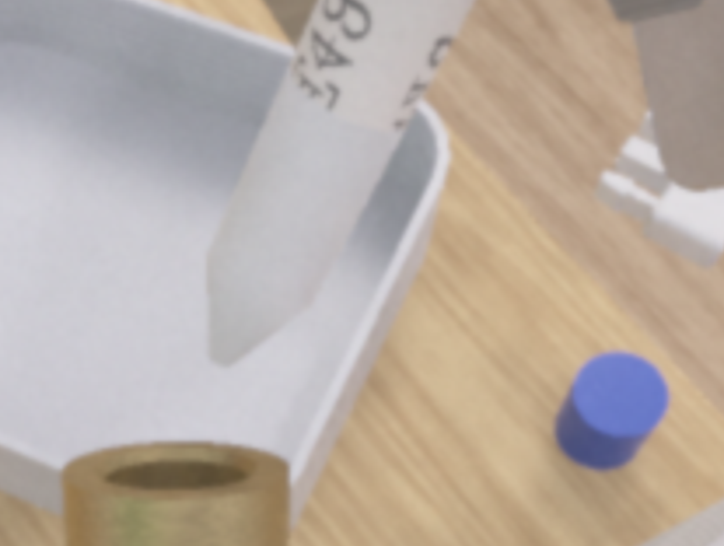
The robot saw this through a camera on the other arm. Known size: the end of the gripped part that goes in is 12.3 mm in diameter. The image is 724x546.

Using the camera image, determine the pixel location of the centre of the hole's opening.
(176, 467)

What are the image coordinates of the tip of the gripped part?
(220, 358)

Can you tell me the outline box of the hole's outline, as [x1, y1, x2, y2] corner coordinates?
[103, 450, 248, 487]

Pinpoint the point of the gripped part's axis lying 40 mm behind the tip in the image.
(391, 7)

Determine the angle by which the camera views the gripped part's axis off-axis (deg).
58°

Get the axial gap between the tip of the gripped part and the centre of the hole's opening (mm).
11 mm

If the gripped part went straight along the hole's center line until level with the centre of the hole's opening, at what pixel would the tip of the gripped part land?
(221, 457)

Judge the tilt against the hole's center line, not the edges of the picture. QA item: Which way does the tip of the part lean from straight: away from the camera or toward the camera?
The tip leans 26° away from the camera.

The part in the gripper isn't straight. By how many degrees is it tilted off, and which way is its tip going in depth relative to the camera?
26°, tip away from the camera

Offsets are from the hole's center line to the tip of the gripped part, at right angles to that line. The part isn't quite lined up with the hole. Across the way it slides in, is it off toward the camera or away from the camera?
away

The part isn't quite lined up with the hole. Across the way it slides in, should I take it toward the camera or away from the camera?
toward

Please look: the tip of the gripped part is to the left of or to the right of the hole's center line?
Right

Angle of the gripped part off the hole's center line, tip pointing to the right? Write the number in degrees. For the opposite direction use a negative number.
-22

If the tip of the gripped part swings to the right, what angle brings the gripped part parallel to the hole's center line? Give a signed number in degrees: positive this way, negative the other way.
22
